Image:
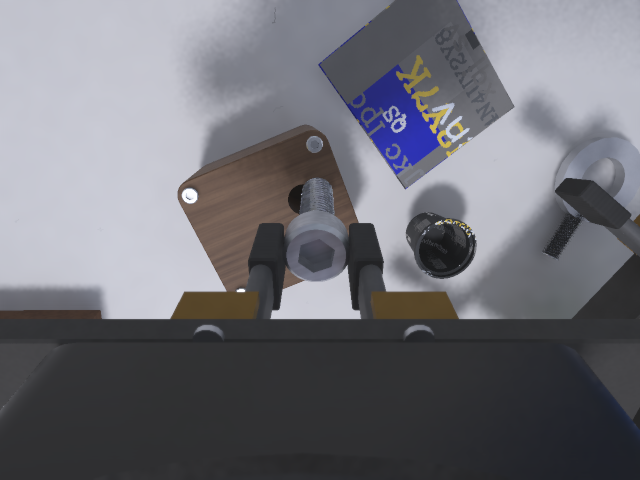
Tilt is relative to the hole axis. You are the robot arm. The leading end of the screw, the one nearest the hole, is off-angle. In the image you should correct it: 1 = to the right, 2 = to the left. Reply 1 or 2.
2
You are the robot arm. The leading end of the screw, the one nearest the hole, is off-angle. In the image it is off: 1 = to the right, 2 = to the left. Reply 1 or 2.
1
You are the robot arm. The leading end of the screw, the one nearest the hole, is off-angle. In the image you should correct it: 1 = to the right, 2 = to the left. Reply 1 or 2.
2
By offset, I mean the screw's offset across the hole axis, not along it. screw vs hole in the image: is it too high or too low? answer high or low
high
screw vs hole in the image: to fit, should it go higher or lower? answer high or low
low
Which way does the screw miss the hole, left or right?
right
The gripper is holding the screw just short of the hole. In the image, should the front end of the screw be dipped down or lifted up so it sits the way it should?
down
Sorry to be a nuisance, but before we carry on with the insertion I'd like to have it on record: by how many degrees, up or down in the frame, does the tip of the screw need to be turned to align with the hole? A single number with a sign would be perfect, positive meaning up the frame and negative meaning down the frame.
-9°
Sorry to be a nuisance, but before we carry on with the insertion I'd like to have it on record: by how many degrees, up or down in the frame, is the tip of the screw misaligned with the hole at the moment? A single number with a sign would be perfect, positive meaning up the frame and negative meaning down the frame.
+9°
